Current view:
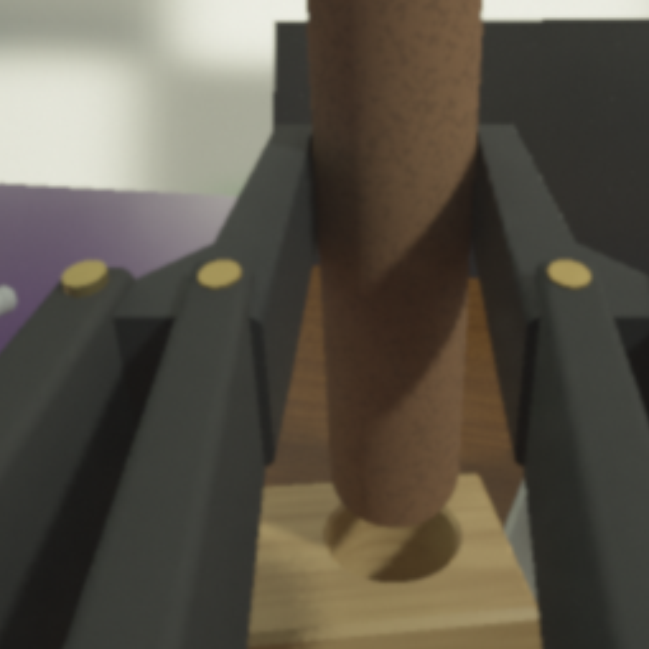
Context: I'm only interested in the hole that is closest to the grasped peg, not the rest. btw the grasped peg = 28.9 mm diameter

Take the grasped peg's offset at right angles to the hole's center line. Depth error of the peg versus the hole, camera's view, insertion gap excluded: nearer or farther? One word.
nearer

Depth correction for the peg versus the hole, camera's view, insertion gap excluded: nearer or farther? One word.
farther

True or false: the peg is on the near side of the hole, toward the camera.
True

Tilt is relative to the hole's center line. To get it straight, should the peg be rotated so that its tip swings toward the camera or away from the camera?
Toward the camera

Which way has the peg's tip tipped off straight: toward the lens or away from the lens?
Away from the lens, by 22°.

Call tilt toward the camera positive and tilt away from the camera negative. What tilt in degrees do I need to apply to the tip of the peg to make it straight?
+22°
